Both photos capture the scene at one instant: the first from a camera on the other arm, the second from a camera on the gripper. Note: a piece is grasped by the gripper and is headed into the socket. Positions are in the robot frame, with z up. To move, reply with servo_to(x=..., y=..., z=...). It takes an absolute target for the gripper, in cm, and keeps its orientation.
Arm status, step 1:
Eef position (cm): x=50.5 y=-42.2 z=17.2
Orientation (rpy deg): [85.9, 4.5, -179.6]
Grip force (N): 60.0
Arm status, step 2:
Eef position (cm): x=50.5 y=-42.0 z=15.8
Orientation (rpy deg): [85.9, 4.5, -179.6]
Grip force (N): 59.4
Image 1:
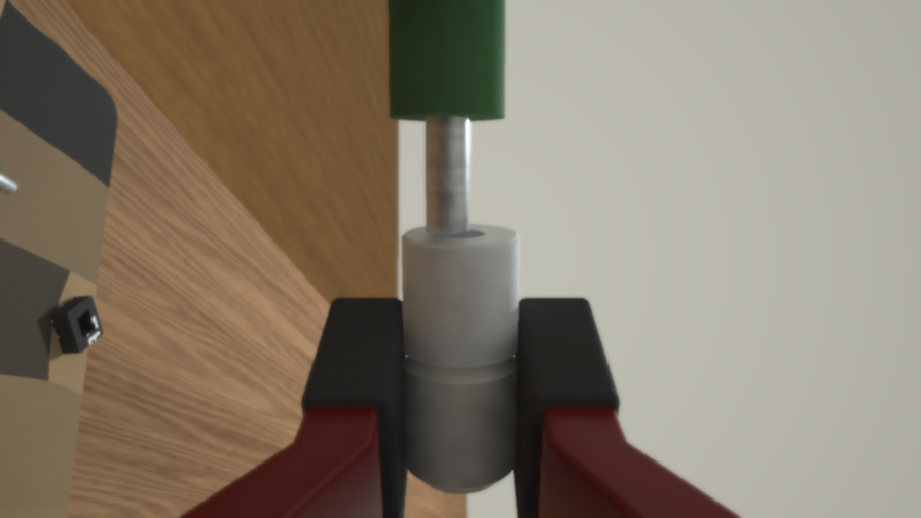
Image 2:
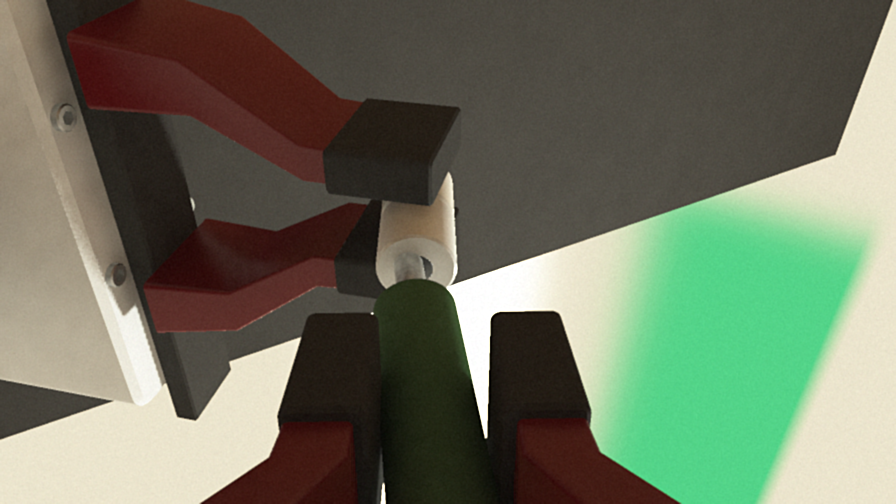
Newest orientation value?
[85.9, 4.5, -179.6]
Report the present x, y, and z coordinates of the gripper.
x=50.5 y=-42.0 z=15.8
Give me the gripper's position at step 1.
x=50.5 y=-42.2 z=17.2
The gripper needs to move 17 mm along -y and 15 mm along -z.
servo_to(x=50.5, y=-43.7, z=14.3)
